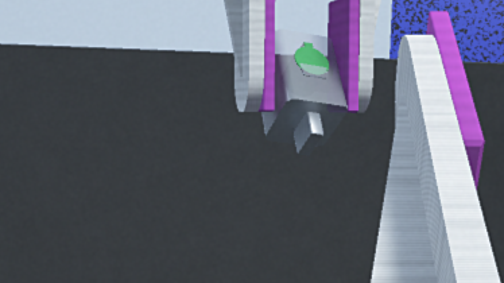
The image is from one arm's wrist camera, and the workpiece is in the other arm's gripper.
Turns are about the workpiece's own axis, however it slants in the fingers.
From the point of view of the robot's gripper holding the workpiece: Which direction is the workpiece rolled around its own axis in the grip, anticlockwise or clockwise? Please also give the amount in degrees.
11.3° anticlockwise
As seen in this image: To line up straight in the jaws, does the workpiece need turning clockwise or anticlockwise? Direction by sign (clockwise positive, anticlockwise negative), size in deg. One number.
-11.3
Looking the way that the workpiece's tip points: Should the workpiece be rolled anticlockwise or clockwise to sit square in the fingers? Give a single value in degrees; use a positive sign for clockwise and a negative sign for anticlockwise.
11.3
